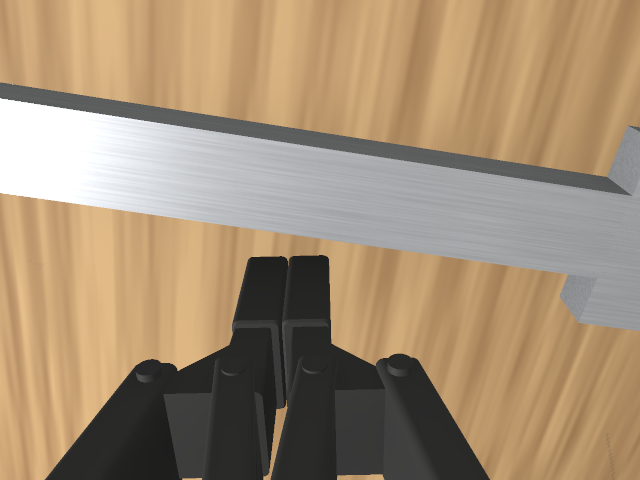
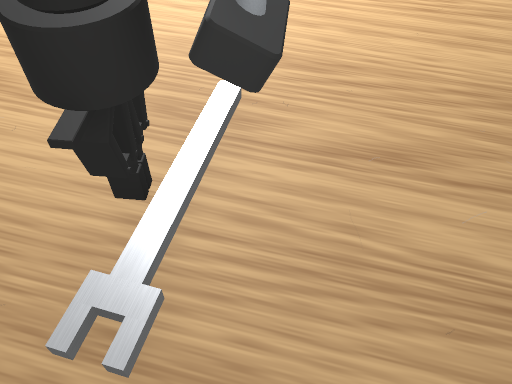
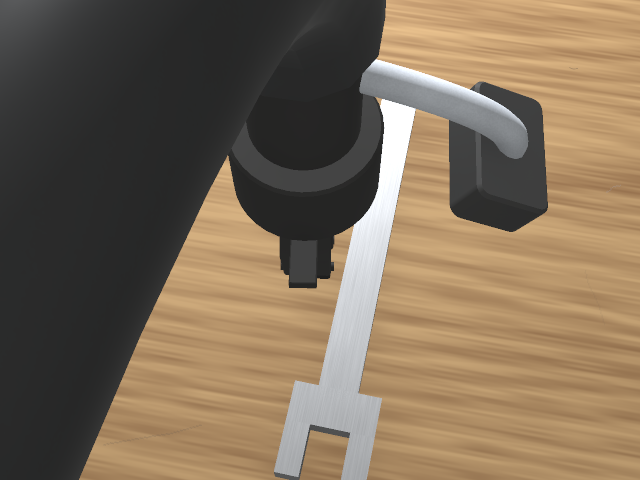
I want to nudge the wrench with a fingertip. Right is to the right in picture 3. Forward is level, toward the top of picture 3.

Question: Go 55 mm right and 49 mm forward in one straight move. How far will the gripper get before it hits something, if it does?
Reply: About 13 mm
